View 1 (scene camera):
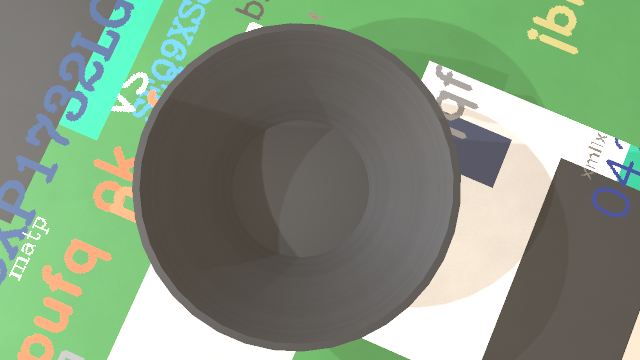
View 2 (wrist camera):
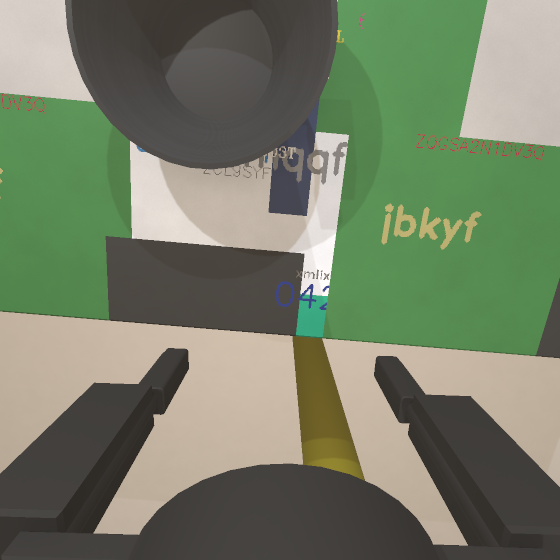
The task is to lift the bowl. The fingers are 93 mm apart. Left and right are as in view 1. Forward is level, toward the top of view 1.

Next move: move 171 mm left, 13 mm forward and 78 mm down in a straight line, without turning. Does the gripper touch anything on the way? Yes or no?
Yes
